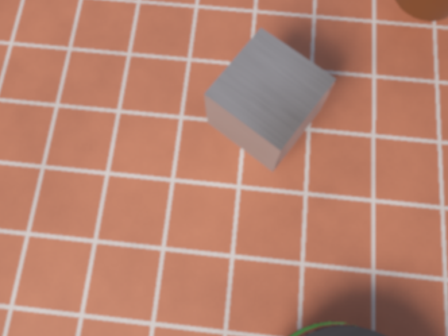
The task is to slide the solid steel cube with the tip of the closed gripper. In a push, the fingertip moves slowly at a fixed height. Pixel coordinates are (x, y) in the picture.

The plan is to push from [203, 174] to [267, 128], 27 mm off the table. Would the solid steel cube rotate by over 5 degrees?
Yes.
